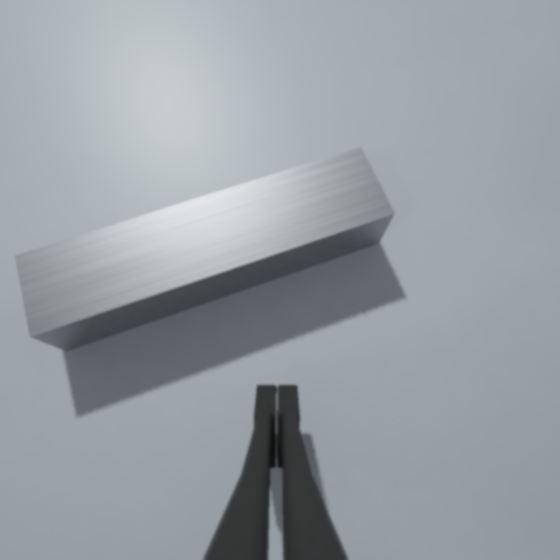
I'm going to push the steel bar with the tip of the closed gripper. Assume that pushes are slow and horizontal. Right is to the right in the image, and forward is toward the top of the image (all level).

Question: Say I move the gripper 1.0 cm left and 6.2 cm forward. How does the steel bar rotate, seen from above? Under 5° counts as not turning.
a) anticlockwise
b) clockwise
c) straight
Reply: a

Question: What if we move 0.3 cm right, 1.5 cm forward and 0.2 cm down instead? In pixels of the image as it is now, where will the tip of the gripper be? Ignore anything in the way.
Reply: (285, 363)

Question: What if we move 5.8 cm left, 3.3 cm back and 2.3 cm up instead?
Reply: (43, 543)

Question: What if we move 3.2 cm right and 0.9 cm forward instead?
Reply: (374, 380)

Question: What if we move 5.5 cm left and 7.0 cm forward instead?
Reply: (128, 212)

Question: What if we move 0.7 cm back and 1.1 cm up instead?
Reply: (276, 431)

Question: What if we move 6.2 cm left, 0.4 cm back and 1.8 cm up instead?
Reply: (56, 420)
